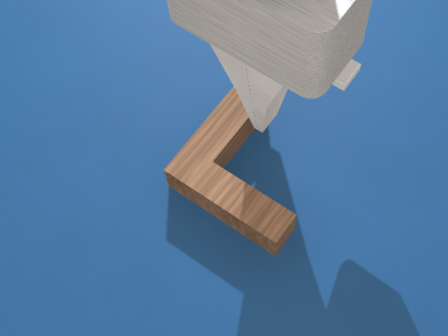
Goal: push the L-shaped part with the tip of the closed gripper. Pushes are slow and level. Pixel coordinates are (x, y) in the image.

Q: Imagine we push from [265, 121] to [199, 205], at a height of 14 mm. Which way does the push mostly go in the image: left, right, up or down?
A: down

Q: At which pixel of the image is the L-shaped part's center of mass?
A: [229, 169]

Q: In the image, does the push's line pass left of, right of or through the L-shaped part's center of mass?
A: Through it

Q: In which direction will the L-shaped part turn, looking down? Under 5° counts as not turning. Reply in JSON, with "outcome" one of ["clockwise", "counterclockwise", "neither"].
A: {"outcome": "neither"}
